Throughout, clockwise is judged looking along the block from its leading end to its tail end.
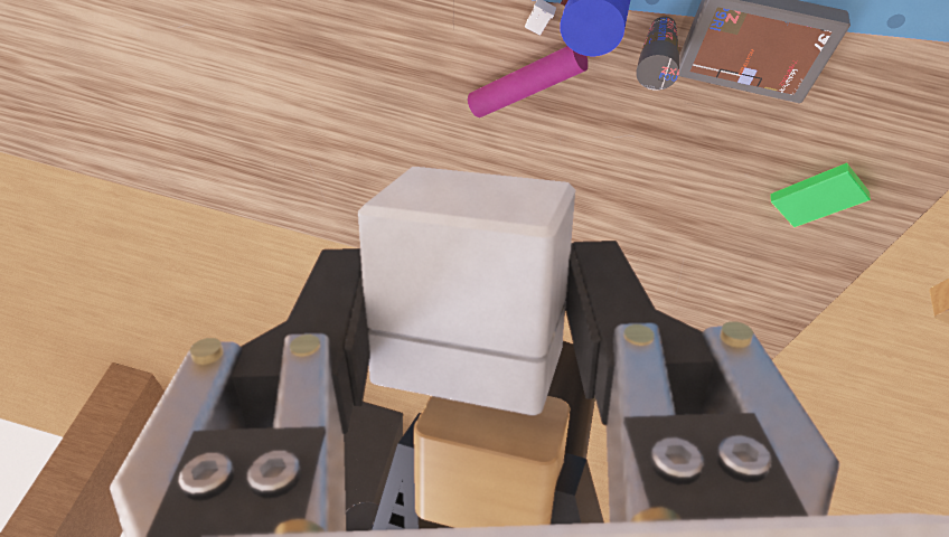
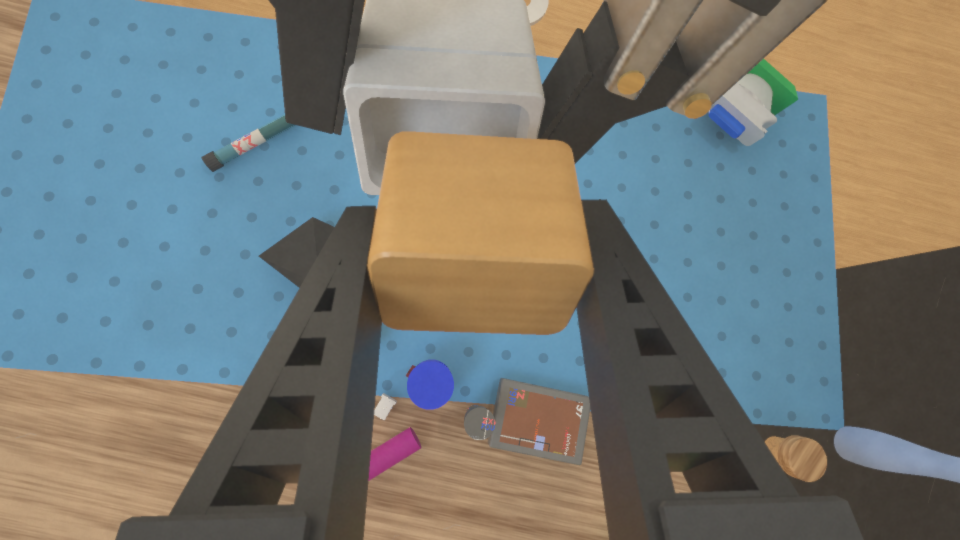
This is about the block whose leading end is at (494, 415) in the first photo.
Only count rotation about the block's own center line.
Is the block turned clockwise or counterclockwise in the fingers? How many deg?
Counterclockwise, 5°
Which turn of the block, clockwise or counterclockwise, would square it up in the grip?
Clockwise
